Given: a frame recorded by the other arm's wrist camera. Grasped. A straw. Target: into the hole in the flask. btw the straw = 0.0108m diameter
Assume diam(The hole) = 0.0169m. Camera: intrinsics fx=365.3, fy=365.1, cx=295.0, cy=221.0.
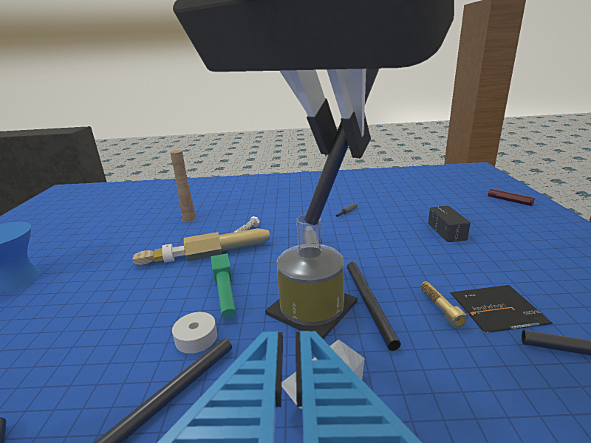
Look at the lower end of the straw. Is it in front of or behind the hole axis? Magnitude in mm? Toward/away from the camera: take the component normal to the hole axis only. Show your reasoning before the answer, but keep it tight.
Leading end at (311, 220), hole at (308, 218)
Gap along the axis ≈ 5.1 mm
Pushed straight in, it lands at (311, 226)
Its miss has a component of 8.3 px toward the viewer
Scale that way ≈ 0.55 px/mm
Offset = 8.3 / 0.55 = 15.1 mm
Answer: in front, 15.1 mm
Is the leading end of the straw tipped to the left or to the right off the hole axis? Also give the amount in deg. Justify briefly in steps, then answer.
Leading end at (311, 220)
50 mm back along its center line: (333, 162)
If it were straight, that would be at (308, 156)
The difference has a component of 24.7 px to the right
At about 1.44 px/mm, that's 24.7 / 1.44 = 17.2 mm
Its top leans asin(17.2 / 50) = 20° that way, so its leading end points to the left
Answer: left, 20°
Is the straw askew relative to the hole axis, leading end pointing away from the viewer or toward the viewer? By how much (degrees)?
away, 6°
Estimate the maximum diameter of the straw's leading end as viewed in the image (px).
14 px
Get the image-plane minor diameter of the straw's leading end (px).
7 px
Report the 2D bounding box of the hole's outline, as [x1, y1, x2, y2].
[298, 214, 319, 223]
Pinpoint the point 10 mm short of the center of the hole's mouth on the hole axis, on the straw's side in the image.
(308, 207)
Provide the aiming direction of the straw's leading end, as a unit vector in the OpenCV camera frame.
[-0.29, 0.81, 0.51]
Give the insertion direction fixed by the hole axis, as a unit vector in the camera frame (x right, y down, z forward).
[0.05, 0.90, 0.43]
